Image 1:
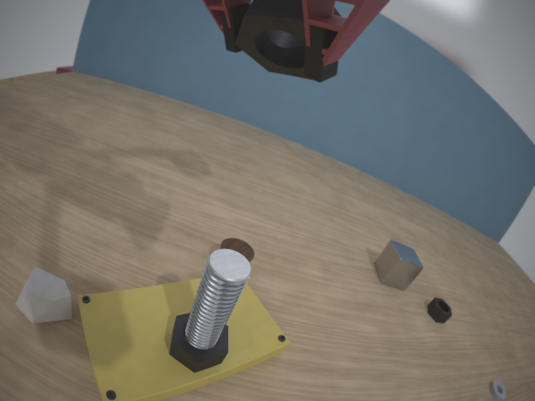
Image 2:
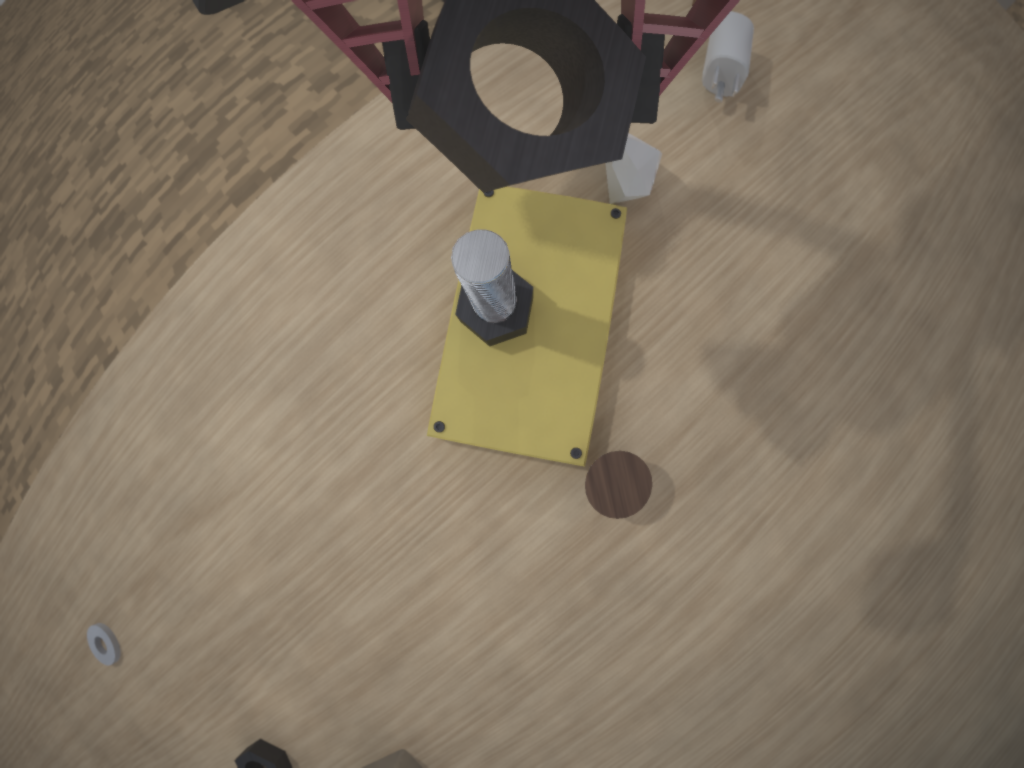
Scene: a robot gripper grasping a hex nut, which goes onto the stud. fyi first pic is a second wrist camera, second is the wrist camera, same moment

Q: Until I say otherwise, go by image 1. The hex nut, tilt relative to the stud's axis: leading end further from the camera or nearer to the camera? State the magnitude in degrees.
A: nearer, 29.1 degrees
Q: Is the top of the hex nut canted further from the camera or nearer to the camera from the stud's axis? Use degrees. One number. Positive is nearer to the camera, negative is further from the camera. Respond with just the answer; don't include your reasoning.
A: -29.1
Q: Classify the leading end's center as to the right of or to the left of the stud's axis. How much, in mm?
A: left, 11 mm
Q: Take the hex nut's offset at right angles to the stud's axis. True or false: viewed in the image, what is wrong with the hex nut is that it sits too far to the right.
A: False
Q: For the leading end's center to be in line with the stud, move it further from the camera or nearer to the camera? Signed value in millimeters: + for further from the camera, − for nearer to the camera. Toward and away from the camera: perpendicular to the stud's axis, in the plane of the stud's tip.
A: -8
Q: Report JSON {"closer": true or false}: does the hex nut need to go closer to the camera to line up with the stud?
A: {"closer": true}
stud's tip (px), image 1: [230, 263]
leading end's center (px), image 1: [283, 50]
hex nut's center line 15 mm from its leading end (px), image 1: [295, 20]
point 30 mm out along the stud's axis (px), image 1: [254, 205]
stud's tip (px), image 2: [479, 255]
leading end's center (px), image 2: [508, 96]
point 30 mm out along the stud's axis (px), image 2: [468, 219]
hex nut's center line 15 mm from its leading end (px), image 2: [536, 73]
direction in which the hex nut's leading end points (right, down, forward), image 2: [-0.28, -0.29, 0.91]
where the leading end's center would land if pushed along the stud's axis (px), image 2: [521, 252]
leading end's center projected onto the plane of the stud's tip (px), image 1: [210, 243]
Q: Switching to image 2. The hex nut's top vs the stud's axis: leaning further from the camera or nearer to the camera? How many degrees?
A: nearer, 25.7 degrees
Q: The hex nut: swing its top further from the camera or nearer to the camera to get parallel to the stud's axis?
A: further
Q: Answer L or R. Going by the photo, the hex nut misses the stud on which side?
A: R
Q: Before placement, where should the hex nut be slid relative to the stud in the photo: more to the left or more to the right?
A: It should be slid more to the left.
